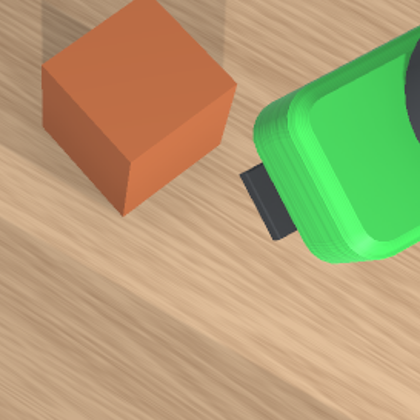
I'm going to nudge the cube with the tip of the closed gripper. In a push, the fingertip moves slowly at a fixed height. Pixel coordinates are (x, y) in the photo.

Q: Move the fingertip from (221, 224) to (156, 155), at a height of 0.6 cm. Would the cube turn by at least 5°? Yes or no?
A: No
